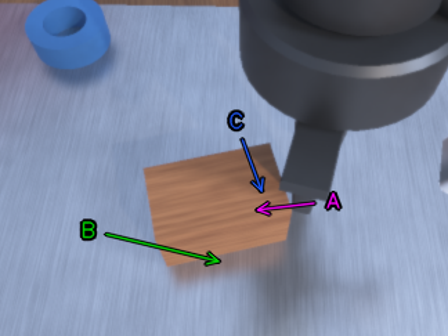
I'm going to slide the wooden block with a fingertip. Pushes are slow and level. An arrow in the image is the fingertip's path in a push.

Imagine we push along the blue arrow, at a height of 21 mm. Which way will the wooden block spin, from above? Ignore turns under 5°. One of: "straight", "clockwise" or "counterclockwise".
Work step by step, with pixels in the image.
The push goes from [242, 139] to [261, 190].
In the image, it goes mostly down.
The center of mass is at [217, 205].
The push's line passes right of the center of mass.
Pushing down, right of the center of mass, turns it clockwise.
Answer: clockwise
